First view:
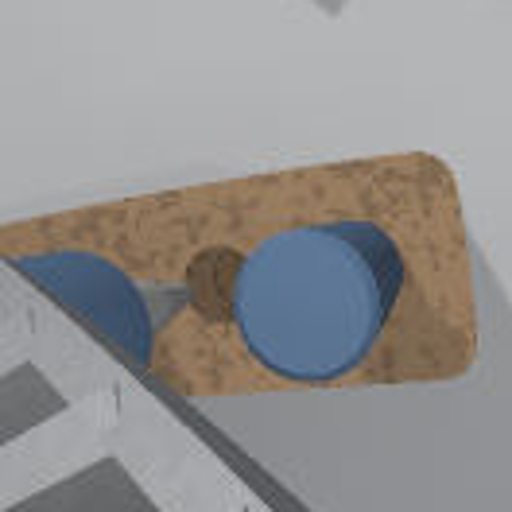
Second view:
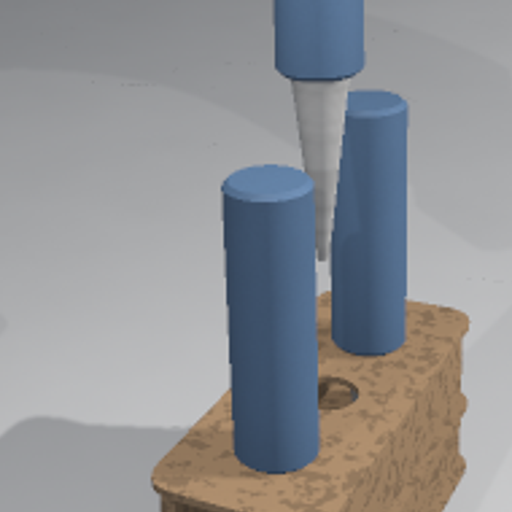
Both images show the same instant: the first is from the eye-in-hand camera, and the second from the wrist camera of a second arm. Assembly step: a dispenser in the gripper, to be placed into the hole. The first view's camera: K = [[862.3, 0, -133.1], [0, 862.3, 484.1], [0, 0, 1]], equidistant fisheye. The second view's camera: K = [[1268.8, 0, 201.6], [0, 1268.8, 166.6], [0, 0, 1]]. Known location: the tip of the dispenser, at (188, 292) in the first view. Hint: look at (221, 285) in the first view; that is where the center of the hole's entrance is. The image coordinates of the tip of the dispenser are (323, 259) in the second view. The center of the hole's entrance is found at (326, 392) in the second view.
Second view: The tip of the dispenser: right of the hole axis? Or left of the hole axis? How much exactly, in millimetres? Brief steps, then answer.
Leading end at (323, 259), hole at (326, 392)
Gap along the axis ≈ 30.9 mm
Pushed straight in, it lands at (325, 403)
Its miss has a component of 0.7 px left
Scale that way ≈ 5.12 px/mm
Offset = 0.7 / 5.12 = 0.1 mm
Final answer: Left, 0.1 mm
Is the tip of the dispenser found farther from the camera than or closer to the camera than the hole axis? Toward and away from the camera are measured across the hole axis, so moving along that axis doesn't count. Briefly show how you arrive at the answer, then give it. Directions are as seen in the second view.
The second view: leading end at (323, 259), hole at (326, 392)
The first view: leading end at (188, 292), hole at (221, 285)
Let g be the gap along the axis, d the offset away from the second view's camera, and s the offset to the right in the second view
s ≈ -0.1 mm
In the second view it looks 24.5 mm out along the axis: 0.86 g + 0.51 d = 24.5
In the first view it looks 4.5 mm out along the axis: 0.27 g + 0.95 d + 0.18 s = 4.5
Solving: g = 30.9 mm, d = -4.0 mm
Final answer: Closer
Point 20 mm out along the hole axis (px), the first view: (187, 298)
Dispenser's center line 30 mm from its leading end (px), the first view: (103, 323)
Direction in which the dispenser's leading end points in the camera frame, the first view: [0.61, -0.30, 0.74]
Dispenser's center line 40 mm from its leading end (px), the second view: (319, 51)
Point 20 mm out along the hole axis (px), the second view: (324, 302)
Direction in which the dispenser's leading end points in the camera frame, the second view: [0.05, 0.94, 0.35]
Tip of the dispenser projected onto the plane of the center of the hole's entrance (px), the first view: (240, 274)
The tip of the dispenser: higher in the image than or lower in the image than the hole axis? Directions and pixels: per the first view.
Higher
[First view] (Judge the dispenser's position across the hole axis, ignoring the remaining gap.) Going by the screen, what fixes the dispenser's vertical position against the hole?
Bring it lower
